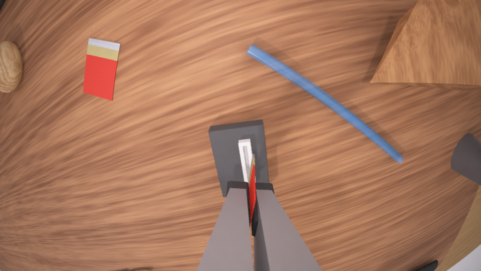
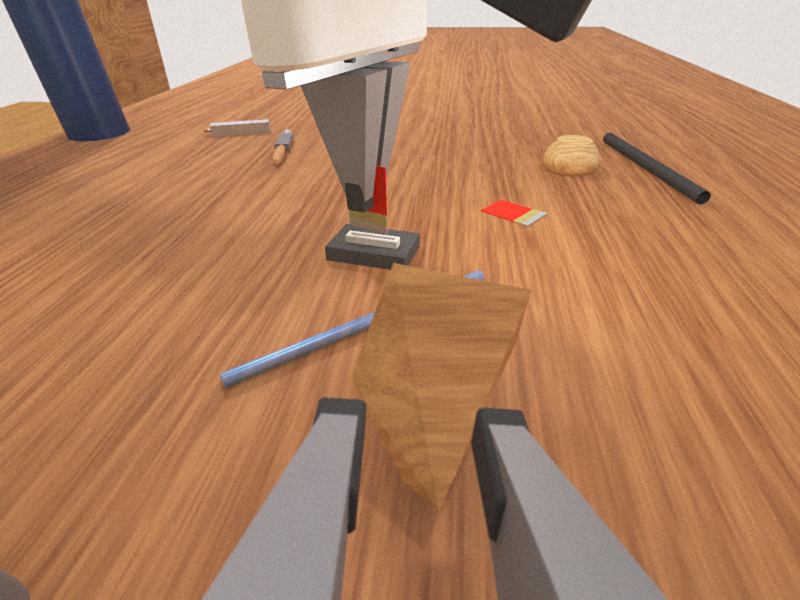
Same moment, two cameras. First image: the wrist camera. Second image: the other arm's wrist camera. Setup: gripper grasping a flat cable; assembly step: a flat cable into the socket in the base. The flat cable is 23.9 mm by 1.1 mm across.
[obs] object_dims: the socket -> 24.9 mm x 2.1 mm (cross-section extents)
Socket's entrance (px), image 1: [247, 166]
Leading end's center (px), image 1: [250, 173]
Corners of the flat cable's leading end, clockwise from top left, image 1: [252, 154], [254, 154], [248, 191], [246, 190]
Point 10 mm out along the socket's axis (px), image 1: [248, 177]
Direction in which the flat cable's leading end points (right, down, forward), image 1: [0.03, -0.41, 0.91]
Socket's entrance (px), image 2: [372, 235]
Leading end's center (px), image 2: [368, 228]
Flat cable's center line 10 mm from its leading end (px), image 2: [367, 211]
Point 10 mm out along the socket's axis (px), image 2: [371, 218]
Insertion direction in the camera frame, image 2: [0.01, 0.82, 0.57]
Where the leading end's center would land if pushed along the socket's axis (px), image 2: [368, 236]
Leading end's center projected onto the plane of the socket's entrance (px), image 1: [249, 169]
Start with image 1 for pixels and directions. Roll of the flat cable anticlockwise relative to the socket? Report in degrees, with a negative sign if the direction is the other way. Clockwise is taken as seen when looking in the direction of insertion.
-15
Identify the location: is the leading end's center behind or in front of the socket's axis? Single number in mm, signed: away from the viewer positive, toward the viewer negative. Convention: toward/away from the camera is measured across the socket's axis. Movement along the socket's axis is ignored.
1.7
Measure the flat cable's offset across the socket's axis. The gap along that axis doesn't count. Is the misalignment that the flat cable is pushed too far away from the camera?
Yes
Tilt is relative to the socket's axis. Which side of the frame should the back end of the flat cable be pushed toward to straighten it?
Right
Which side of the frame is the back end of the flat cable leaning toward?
Left
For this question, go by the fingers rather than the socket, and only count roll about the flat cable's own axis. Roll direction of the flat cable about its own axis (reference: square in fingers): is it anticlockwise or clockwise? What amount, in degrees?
Clockwise, 2°
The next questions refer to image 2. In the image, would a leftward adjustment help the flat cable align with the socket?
No
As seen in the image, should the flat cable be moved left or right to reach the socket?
Right
